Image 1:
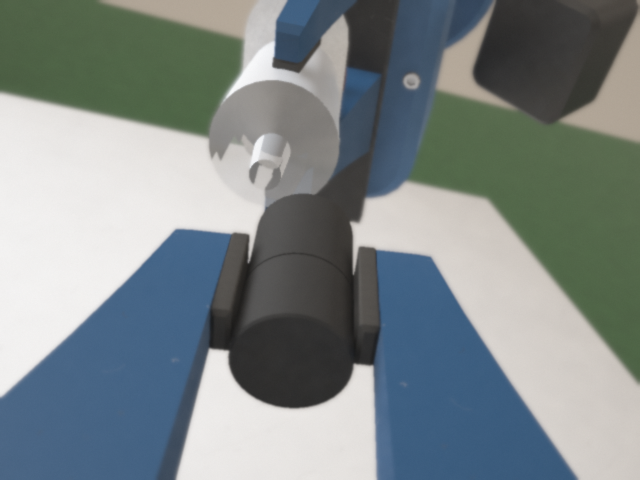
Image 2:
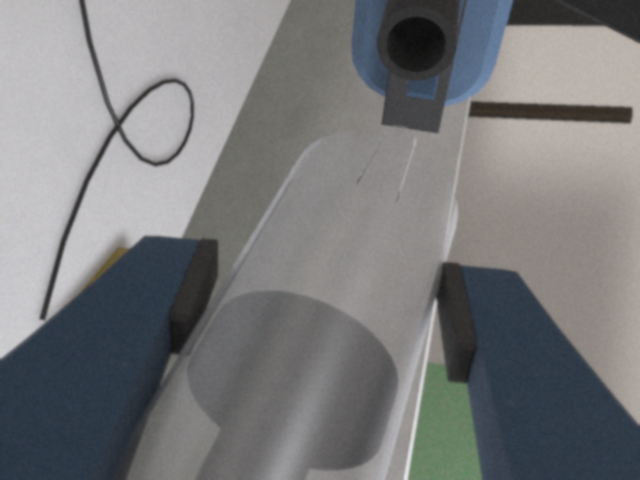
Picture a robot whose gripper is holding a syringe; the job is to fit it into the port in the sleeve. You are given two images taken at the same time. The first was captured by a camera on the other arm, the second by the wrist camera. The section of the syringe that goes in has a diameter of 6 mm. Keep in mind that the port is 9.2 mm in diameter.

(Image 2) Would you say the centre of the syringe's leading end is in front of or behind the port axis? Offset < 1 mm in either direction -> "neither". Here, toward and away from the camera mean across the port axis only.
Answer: behind

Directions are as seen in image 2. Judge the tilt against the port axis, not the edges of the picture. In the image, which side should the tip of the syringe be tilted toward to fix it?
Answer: Left

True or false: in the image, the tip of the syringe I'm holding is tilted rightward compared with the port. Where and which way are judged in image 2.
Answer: True
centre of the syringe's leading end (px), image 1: [264, 175]
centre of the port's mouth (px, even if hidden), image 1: [304, 236]
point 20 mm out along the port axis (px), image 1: [312, 168]
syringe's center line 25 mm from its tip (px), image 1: [278, 131]
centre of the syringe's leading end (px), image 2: [399, 139]
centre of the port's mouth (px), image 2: [416, 45]
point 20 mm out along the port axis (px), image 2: [403, 114]
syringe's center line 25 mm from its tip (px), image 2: [350, 252]
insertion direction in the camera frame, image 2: [0.18, -0.67, 0.72]
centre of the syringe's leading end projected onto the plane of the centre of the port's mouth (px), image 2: [409, 84]
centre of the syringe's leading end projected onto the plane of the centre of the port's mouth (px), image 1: [251, 230]

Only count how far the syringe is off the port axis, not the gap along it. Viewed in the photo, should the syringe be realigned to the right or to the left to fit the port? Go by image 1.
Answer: Right

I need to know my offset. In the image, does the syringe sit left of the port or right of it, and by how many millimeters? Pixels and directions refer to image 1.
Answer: Left of it, 7 mm
